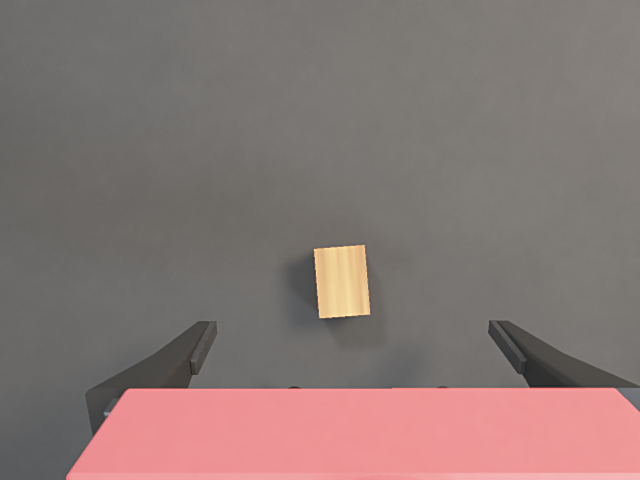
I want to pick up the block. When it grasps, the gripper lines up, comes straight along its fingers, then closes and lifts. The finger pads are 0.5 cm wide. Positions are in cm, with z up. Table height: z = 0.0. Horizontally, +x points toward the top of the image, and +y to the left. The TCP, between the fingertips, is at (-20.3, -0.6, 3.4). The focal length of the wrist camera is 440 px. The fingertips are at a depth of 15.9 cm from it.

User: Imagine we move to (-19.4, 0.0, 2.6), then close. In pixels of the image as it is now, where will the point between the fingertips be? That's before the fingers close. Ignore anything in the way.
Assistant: (333, 298)

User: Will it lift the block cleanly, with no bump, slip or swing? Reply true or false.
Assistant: false
